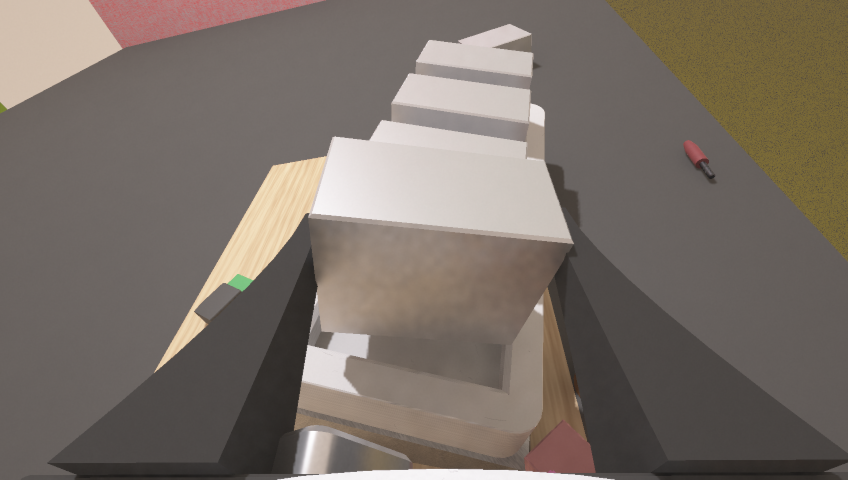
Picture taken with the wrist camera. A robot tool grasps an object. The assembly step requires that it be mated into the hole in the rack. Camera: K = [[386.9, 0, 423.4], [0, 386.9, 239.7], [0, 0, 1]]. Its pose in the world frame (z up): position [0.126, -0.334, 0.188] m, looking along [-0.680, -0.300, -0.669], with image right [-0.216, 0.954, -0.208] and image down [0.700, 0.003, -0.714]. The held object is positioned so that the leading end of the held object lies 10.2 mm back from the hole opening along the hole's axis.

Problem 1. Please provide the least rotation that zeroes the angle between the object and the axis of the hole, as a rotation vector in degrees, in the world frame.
[5, 0, 0]
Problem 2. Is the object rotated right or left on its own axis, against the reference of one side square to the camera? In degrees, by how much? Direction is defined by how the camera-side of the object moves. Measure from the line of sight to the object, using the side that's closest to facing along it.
9° right
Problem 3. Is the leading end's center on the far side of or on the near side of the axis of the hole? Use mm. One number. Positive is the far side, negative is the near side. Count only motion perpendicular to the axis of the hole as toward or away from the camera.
0
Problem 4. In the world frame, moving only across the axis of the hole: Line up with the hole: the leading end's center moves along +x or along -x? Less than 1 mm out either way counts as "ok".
ok
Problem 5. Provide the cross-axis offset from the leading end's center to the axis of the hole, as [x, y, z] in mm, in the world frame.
[0.2, -1.4, 0.4]
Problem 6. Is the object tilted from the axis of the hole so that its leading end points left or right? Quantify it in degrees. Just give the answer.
5° left
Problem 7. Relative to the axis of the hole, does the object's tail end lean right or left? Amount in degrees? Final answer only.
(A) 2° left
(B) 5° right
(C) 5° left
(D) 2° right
B
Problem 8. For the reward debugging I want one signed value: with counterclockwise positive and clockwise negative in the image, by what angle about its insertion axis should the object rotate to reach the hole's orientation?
-12°
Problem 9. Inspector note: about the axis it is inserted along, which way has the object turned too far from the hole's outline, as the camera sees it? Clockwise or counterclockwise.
counterclockwise
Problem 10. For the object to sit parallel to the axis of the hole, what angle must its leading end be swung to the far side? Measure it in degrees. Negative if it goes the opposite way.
-1
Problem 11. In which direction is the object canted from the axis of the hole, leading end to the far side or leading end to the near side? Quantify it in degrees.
1° to the far side
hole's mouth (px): (414, 314)
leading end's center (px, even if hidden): (419, 297)
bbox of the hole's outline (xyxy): [303, 256, 510, 387]
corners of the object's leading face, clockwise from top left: (339, 256), (496, 270), (508, 343), (324, 330)
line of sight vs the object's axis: 35°
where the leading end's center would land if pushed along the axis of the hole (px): (418, 314)
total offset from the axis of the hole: 1 mm
